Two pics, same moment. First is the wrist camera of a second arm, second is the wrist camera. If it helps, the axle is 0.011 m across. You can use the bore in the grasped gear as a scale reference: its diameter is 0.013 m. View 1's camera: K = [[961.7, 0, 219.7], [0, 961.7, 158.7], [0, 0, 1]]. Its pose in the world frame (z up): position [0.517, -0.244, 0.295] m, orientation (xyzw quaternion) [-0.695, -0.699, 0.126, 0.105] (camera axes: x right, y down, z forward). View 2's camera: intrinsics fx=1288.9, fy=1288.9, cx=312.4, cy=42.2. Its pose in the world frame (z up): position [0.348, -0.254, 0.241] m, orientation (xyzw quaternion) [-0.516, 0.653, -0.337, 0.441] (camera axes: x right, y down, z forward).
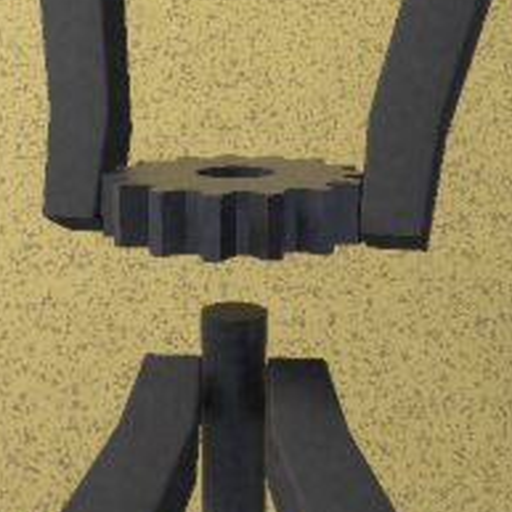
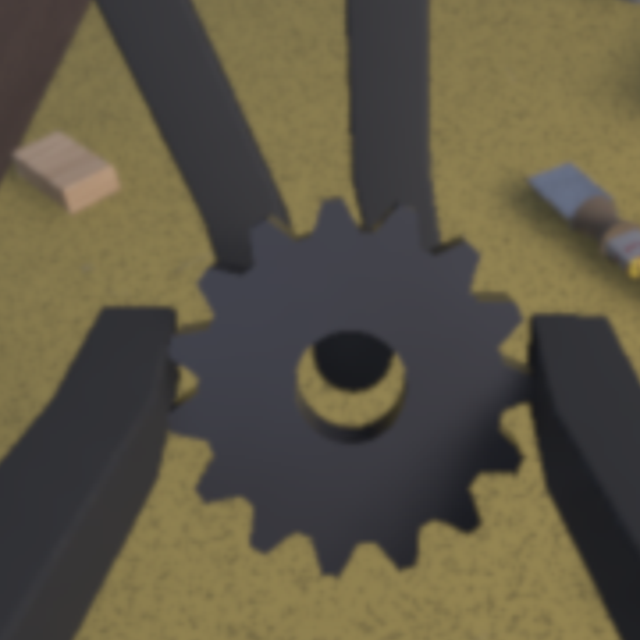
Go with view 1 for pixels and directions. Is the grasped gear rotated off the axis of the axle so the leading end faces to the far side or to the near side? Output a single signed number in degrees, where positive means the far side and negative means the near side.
0.2
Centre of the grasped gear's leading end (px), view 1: (235, 230)
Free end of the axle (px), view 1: (234, 310)
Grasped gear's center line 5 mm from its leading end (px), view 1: (235, 200)
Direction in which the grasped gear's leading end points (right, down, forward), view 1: [0.00, 0.99, 0.14]
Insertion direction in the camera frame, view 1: [0.00, 0.99, 0.14]
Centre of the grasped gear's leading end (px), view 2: (350, 371)
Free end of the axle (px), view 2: (352, 351)
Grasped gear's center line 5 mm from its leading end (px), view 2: (350, 379)
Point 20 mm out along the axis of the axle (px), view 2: (352, 381)
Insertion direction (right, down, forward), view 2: [0.03, 0.06, 1.00]
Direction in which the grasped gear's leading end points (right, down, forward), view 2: [0.03, 0.07, 1.00]
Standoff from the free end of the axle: 13 mm
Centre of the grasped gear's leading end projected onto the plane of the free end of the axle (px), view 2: (350, 352)
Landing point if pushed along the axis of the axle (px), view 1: (235, 310)
